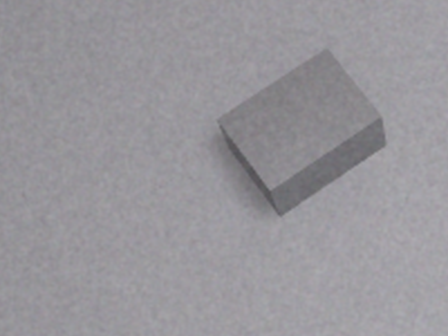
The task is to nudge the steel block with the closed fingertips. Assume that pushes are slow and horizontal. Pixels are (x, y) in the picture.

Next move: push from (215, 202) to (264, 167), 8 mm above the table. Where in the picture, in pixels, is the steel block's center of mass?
(303, 132)

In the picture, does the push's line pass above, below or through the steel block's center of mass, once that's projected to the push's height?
Through it

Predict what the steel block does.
It slides along with almost no turn.
